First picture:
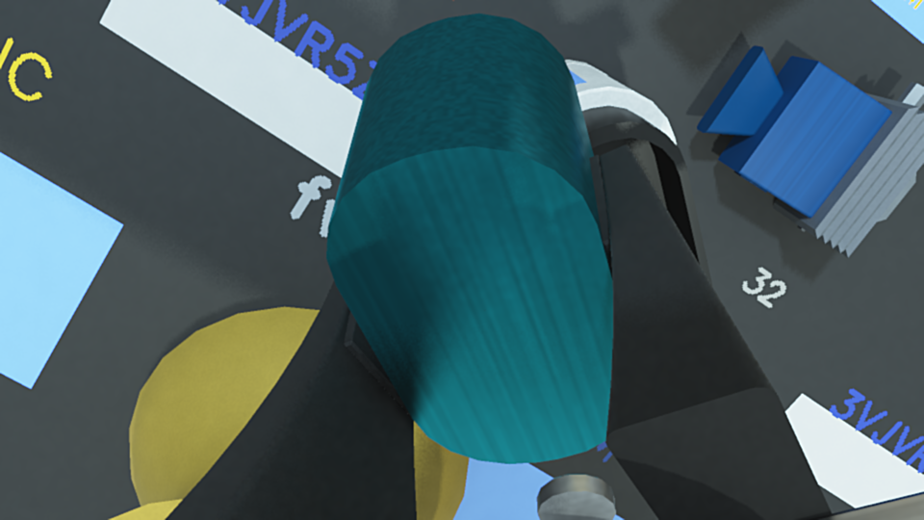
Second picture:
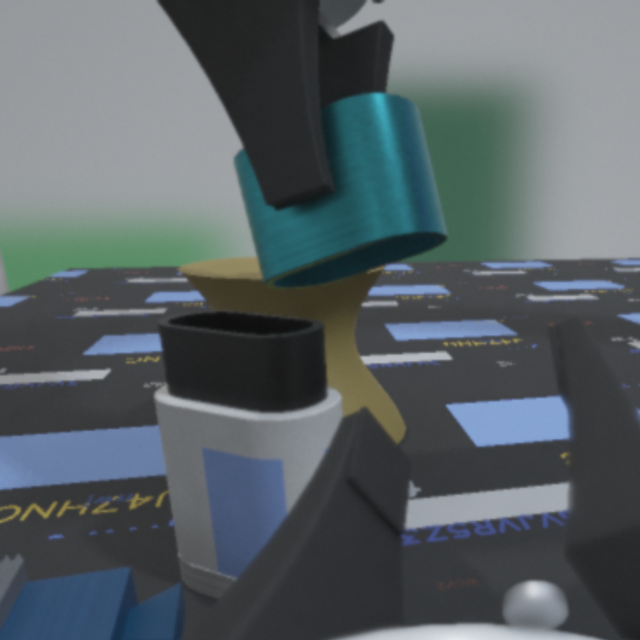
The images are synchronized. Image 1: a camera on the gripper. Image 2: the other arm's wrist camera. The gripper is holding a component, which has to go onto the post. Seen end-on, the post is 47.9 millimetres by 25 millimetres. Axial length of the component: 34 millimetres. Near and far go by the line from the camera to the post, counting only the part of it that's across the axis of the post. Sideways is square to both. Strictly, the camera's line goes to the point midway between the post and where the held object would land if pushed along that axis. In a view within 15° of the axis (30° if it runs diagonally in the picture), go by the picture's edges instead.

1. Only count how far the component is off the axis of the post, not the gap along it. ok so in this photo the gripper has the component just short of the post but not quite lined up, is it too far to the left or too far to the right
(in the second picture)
too far to the right
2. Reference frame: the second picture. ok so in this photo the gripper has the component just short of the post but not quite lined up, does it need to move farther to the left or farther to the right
farther to the left
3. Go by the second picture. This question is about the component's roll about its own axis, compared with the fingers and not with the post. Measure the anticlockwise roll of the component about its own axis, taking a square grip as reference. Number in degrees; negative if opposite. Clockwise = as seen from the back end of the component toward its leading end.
-11
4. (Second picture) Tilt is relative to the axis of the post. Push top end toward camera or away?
toward
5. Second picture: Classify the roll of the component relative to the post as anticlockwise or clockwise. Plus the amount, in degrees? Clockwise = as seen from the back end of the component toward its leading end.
anticlockwise, 1°
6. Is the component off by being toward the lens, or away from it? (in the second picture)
Away from the lens, 1.3 mm.
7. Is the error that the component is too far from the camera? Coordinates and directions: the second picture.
Yes
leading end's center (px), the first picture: (495,178)
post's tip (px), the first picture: (634,251)
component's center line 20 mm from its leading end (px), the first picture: (494,260)
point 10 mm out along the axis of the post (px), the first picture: (647,269)
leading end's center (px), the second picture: (354,263)
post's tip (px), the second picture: (240,322)
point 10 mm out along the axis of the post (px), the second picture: (236,285)
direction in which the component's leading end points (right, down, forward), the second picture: [0.23, 0.97, 0.06]
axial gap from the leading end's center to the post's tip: 15.0 mm
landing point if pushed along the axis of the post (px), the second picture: (356,317)
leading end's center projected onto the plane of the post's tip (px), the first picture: (490,159)
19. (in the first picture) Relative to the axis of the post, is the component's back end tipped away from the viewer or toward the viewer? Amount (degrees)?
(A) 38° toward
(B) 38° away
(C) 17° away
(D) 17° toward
C
